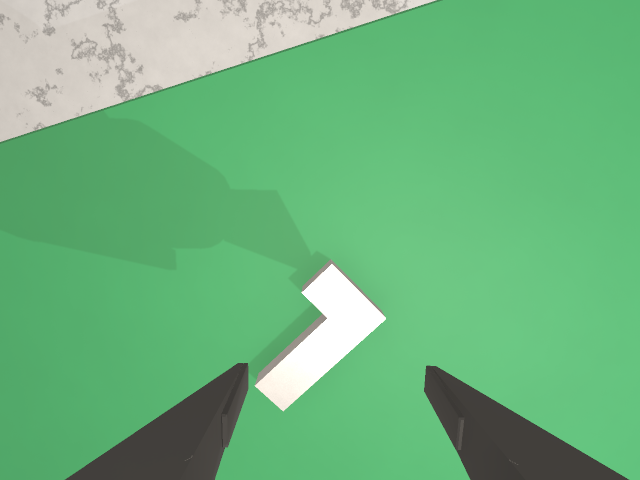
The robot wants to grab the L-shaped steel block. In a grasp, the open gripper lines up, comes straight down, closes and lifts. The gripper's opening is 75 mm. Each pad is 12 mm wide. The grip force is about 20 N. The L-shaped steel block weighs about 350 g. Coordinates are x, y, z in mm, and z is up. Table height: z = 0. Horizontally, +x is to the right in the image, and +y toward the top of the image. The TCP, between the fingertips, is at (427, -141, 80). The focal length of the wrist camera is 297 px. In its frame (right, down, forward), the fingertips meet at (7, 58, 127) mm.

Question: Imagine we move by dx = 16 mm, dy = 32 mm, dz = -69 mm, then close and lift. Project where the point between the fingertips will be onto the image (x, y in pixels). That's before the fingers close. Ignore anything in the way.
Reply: (355, 265)

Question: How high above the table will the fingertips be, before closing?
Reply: 11 mm

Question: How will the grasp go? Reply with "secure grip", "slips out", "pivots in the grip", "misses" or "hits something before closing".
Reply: slips out

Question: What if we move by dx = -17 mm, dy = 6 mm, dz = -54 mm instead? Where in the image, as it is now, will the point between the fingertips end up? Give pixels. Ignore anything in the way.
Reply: (302, 312)

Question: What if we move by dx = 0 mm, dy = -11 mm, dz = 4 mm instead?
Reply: (337, 406)
